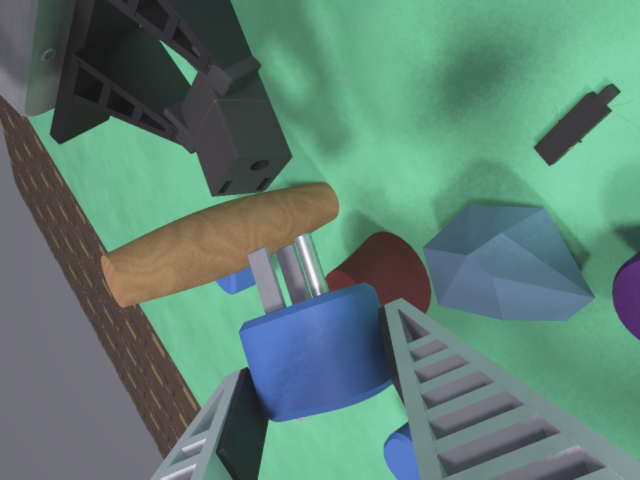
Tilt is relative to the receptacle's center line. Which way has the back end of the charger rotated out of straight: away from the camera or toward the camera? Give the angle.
Away from the camera, 9°

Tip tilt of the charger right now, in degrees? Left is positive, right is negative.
-3°

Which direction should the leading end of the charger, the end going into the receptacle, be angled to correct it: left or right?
left

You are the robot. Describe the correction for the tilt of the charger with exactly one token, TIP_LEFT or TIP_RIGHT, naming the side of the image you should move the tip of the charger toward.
TIP_LEFT

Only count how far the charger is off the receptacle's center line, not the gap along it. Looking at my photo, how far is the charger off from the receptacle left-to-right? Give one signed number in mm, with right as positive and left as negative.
+2.3 mm

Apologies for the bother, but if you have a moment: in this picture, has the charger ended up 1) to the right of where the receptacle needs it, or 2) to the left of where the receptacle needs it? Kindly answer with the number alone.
1

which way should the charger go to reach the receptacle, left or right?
left
